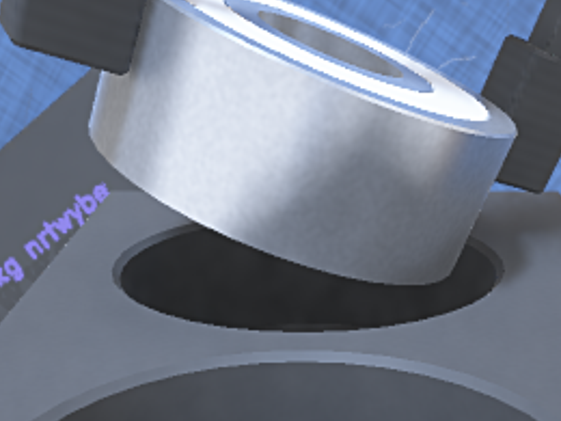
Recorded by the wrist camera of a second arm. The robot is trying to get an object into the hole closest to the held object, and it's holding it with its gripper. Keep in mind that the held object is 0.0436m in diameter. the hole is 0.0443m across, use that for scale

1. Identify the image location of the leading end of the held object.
(280, 189)
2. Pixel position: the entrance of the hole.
(308, 260)
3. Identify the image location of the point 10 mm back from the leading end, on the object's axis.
(310, 103)
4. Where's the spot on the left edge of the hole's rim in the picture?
(121, 263)
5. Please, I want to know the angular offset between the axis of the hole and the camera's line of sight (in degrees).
73
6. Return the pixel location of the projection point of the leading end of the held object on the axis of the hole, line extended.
(307, 191)
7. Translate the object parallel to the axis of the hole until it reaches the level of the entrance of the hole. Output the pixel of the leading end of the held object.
(282, 259)
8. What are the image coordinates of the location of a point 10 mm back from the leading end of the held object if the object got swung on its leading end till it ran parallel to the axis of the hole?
(277, 96)
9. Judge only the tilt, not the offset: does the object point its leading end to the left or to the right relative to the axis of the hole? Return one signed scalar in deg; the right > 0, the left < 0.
-21
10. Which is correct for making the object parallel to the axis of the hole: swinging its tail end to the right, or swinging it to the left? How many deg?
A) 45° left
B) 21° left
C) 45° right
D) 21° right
B
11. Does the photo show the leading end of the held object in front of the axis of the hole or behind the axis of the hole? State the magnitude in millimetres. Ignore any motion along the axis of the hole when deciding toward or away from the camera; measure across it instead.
0.7 mm behind
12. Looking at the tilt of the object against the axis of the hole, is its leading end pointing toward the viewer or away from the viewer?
away
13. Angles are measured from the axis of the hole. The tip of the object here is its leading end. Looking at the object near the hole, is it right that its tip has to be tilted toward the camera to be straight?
Yes
